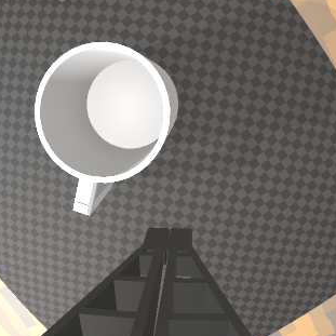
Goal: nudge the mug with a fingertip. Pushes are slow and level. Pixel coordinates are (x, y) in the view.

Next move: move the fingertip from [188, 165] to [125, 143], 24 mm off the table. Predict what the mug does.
It slides, and turns clockwise by about 35° (seen from above).
